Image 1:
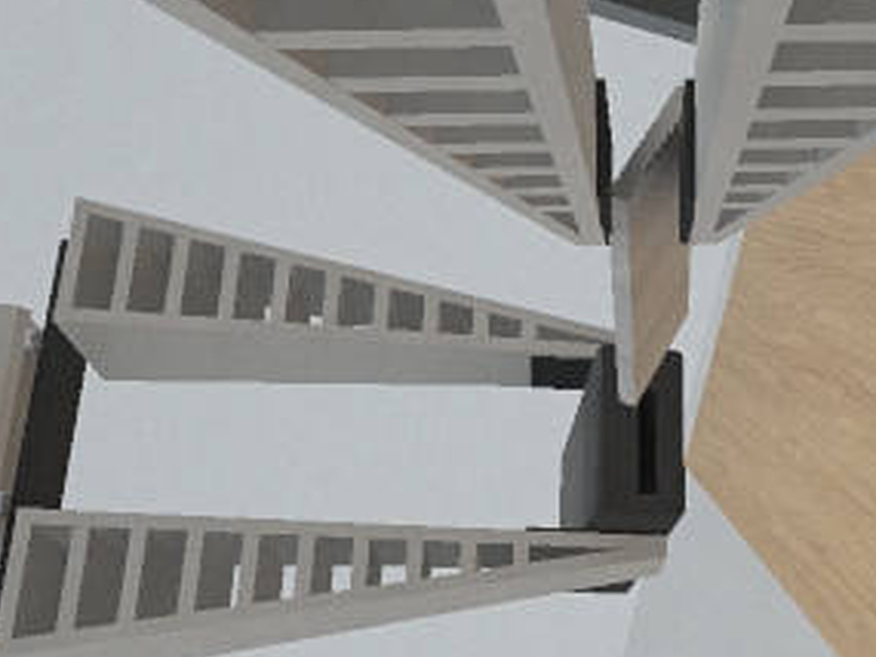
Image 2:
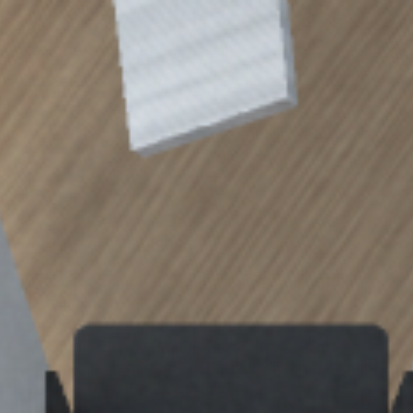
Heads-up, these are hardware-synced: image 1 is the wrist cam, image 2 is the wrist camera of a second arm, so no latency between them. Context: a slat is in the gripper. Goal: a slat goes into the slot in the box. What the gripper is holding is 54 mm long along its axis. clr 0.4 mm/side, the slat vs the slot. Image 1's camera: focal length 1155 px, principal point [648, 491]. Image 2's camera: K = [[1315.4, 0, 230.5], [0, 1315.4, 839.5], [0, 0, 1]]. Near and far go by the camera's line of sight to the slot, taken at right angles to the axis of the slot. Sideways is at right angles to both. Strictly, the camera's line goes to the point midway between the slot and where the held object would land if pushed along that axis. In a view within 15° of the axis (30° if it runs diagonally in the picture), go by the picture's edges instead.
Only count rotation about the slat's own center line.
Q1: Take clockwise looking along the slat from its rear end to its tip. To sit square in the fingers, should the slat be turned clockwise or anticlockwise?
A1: Anticlockwise
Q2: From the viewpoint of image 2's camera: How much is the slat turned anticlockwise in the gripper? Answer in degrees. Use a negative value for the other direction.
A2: 27
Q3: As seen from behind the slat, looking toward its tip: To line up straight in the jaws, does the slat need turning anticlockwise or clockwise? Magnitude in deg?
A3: Anticlockwise, 27°
